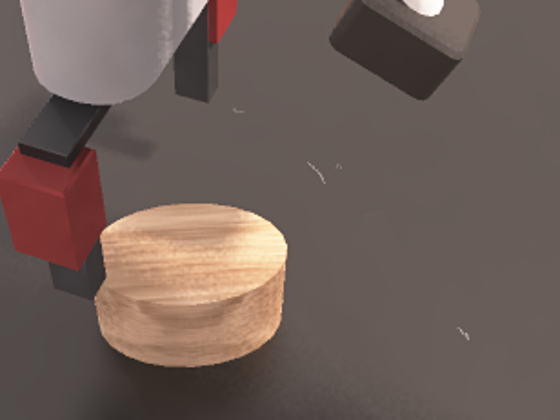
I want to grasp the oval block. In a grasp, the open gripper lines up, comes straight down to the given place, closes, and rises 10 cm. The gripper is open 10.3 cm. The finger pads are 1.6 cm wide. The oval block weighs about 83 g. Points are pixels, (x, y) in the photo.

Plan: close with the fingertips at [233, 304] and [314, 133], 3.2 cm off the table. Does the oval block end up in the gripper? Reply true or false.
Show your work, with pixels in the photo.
Way in: a finger hits the oval block at [217, 284].
Answer: false
